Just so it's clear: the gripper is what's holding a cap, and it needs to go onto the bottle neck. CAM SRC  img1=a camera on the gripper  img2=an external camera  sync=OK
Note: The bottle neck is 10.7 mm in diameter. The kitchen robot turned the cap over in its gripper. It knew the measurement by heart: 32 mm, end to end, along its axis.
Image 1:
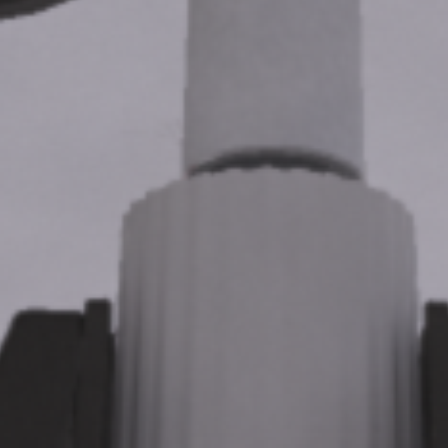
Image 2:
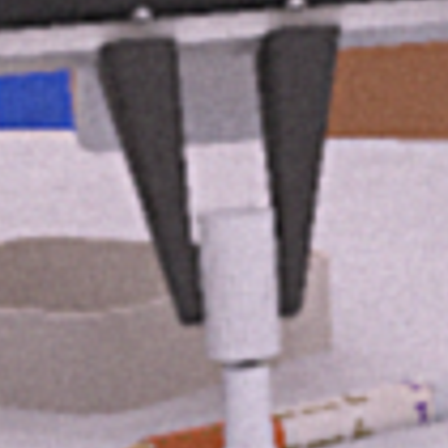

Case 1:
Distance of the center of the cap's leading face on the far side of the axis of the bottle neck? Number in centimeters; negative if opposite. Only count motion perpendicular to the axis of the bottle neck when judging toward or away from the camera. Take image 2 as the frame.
0.05
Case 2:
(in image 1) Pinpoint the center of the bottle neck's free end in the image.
(273, 187)
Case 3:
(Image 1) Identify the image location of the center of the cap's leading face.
(268, 228)
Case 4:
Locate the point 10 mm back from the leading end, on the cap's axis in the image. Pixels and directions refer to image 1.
(267, 412)
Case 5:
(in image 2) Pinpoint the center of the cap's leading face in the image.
(242, 352)
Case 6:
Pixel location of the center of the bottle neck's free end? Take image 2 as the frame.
(244, 364)
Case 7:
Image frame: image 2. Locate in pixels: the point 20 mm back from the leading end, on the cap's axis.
(237, 264)
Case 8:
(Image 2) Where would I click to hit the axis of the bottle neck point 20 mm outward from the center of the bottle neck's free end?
(239, 276)
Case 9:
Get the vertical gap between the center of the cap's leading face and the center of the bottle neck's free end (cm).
0.26 cm
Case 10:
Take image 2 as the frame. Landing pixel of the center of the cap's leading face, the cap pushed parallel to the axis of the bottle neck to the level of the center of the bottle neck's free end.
(243, 364)
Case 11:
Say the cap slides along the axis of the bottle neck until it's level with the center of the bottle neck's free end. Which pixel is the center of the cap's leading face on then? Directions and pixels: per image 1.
(268, 183)
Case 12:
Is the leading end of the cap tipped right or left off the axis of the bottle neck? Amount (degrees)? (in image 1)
0.0 deg
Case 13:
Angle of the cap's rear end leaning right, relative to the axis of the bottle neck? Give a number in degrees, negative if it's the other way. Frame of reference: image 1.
0.0
